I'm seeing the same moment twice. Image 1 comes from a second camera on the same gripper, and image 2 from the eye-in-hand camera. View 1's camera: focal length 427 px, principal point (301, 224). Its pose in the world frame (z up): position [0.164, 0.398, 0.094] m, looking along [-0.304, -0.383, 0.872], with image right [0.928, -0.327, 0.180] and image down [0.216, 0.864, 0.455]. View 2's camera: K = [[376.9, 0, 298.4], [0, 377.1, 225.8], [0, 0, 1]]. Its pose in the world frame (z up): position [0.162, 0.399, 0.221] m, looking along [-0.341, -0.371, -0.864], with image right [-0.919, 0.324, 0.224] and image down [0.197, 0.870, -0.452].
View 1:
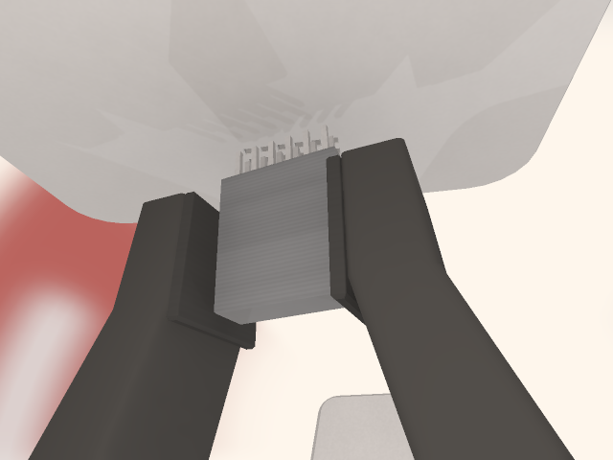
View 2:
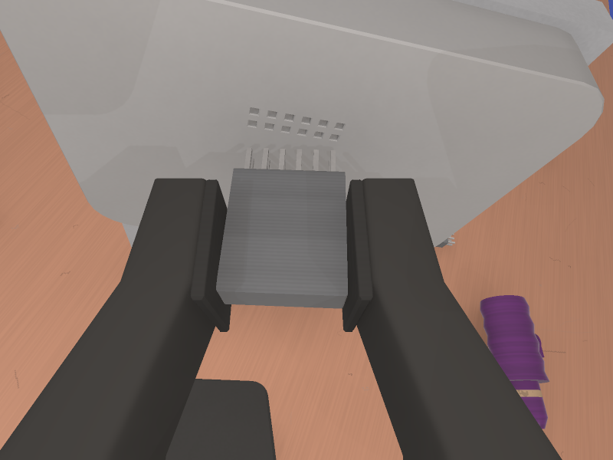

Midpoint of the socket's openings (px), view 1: (292, 151)
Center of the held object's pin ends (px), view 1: (284, 145)
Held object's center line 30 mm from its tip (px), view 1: (288, 298)
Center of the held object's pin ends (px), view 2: (291, 155)
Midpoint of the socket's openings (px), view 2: (296, 125)
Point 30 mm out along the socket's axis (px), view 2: (293, 261)
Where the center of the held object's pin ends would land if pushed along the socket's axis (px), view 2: (291, 144)
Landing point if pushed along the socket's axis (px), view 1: (284, 132)

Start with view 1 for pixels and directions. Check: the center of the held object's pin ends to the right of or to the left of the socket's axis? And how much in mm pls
Left, 1.6 mm

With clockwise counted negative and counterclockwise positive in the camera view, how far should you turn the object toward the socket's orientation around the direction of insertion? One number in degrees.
-13°

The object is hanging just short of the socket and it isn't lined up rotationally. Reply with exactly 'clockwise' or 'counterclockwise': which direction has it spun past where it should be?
counterclockwise

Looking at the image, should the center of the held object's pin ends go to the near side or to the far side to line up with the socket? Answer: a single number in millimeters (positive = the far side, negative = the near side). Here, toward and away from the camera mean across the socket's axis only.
5.9

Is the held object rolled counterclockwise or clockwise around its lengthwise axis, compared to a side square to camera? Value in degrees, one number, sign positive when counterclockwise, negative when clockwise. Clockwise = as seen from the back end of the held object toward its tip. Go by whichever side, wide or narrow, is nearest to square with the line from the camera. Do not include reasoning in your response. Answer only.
24

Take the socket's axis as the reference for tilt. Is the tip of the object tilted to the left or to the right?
The tip is tilted to the left.

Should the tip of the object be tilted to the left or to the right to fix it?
The tip should be tilted to the right.
